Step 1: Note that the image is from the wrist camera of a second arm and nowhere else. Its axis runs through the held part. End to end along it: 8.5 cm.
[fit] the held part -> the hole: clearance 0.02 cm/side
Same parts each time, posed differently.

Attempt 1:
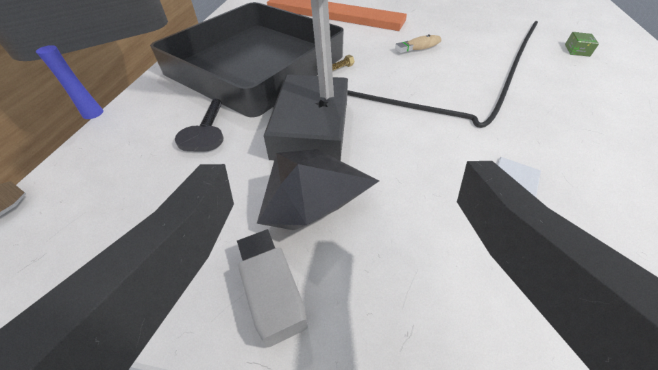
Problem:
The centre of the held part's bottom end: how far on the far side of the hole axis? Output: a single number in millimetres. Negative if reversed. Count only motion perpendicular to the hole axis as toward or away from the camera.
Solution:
5

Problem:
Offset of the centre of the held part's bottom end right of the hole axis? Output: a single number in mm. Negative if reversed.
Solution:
4

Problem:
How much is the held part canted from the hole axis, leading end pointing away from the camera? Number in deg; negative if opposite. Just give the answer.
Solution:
-4

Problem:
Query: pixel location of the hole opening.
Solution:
(322, 103)

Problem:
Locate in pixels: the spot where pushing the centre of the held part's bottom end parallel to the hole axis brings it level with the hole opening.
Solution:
(327, 100)

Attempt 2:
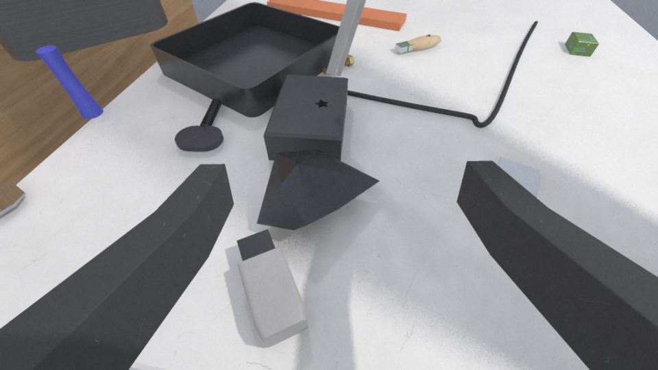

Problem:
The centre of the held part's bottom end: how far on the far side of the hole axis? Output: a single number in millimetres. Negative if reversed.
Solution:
-1

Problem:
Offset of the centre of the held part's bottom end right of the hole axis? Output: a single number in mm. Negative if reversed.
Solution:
8

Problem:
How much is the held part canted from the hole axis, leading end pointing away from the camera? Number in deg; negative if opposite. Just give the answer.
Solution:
3

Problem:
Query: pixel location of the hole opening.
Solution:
(322, 103)

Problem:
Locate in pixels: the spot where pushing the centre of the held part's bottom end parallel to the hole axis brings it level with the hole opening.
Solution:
(333, 104)

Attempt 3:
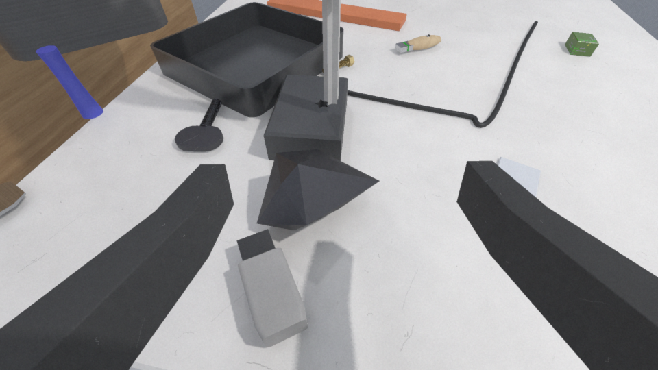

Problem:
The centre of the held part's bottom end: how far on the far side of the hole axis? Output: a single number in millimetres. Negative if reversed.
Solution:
-9

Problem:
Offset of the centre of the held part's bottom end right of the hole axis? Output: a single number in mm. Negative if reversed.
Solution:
7

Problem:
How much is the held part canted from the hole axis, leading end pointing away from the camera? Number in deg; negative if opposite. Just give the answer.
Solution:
1

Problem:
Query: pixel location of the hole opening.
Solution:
(322, 103)

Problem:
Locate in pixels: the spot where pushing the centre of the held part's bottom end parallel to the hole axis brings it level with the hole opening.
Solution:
(331, 111)

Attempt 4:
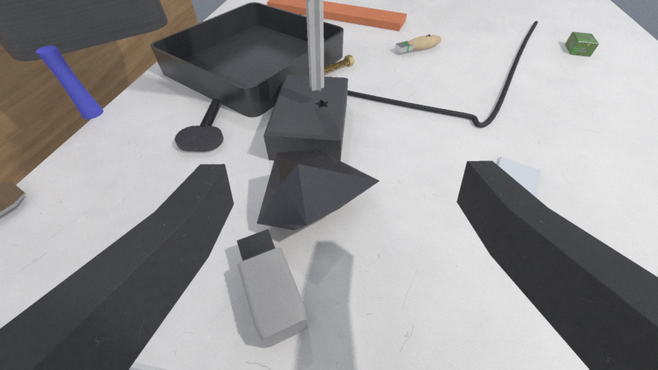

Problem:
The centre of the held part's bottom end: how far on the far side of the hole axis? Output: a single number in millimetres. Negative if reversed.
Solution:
0

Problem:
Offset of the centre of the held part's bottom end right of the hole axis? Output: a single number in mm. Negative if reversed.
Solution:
-3

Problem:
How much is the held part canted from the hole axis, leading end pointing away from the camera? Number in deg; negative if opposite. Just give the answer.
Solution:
-5

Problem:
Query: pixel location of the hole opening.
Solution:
(322, 103)

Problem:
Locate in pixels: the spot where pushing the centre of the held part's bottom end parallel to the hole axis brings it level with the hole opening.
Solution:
(317, 103)

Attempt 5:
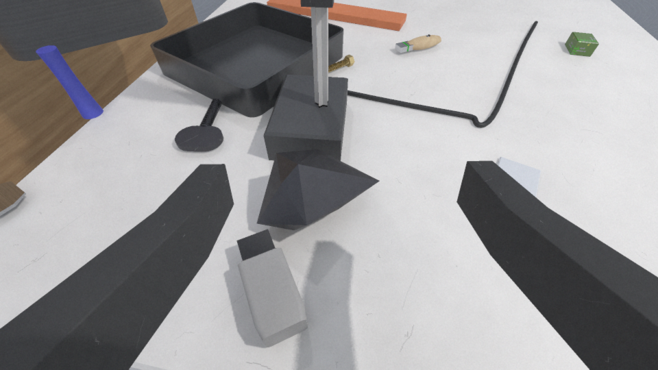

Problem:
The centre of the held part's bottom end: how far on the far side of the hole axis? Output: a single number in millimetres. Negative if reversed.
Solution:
0

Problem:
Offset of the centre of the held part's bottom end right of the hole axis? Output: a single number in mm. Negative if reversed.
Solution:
0

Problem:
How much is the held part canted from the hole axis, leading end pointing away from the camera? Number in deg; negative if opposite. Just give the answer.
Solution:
0

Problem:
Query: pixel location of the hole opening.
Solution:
(322, 103)

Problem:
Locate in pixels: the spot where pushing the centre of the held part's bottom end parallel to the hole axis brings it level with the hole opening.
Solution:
(322, 103)

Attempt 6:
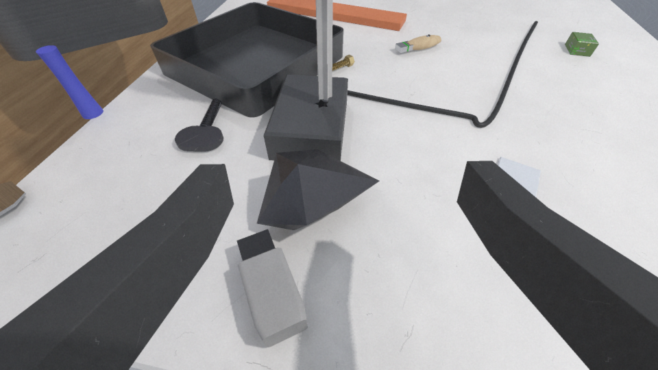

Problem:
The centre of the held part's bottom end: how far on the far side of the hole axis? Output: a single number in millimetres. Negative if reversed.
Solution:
0

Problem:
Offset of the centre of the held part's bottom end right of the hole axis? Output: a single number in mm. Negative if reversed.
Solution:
2

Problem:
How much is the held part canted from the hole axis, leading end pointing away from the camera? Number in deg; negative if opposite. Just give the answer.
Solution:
-2

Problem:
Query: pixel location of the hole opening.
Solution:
(322, 103)

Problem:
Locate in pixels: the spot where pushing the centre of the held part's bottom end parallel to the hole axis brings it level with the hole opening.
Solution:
(324, 103)
